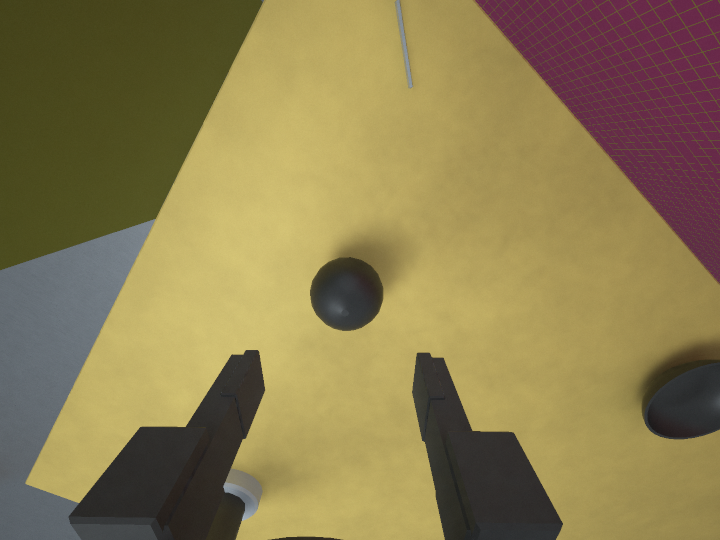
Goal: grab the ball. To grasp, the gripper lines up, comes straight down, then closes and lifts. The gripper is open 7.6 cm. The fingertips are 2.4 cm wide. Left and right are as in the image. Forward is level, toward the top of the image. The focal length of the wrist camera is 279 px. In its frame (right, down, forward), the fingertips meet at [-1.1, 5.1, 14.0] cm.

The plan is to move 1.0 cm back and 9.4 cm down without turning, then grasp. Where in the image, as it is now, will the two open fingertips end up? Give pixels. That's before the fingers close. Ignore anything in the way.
[301, 297] and [393, 298]

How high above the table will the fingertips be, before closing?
3.8 cm

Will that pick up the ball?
Yes.

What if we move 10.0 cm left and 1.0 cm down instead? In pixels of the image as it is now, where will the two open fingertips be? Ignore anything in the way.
[83, 355] and [224, 358]

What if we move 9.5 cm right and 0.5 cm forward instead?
[453, 363] and [607, 365]

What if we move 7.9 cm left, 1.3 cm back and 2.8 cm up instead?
[60, 441] and [237, 444]

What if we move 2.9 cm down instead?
[278, 335] and [405, 337]
